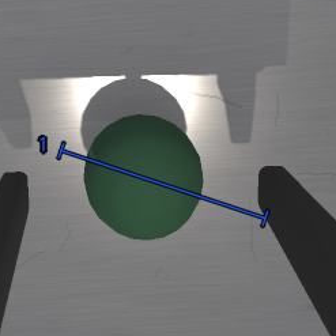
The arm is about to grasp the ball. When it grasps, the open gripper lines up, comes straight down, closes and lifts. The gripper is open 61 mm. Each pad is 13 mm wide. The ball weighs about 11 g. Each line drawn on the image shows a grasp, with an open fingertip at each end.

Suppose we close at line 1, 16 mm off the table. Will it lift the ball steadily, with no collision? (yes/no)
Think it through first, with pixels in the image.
Open fingertips: (61, 150) and (265, 218)
Way in: clear.
The fingers overlap it by 16 mm from their tips.
Width at the pads: 32 mm
Once gripped, the pads press on it head-on.
Weight: about 11 g
Center of mass: (142, 174), 1 mm horizontally from the middle of where it's gripped
The pads can hold that.
Answer: yes
